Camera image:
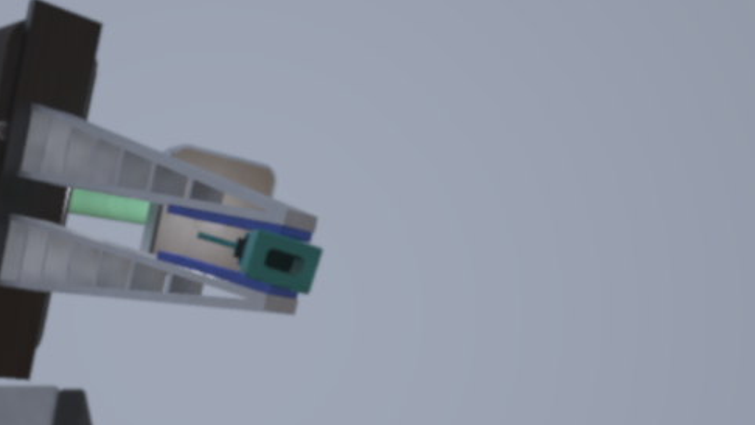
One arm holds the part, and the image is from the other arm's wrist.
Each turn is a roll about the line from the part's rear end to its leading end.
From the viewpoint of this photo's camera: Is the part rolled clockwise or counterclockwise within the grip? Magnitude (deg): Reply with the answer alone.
Clockwise, 4°
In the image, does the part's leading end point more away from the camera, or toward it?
Toward
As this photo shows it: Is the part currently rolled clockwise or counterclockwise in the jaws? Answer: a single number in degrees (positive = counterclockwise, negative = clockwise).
-4
